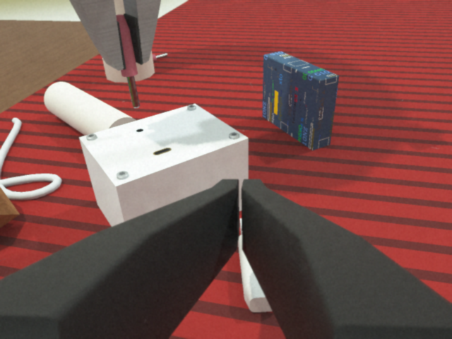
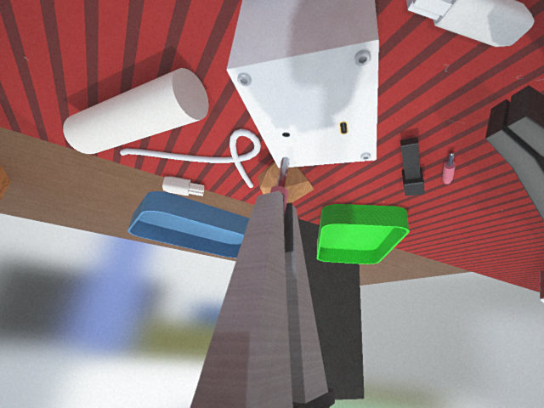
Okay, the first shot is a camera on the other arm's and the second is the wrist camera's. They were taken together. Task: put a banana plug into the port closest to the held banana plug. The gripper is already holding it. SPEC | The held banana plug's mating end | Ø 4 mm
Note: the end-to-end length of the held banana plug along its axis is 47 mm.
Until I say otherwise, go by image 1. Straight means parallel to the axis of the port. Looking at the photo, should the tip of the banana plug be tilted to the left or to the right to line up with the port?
To the left.
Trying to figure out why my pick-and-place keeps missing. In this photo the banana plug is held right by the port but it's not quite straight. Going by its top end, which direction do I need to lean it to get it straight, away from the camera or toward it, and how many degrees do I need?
Toward the camera, 5°
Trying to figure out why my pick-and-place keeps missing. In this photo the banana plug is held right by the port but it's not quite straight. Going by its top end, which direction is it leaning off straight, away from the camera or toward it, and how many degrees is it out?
Away from the camera, 5°
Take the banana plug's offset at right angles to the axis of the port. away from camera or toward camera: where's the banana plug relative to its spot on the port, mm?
toward camera, 0.9 mm
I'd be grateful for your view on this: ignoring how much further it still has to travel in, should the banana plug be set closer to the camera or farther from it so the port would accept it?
farther
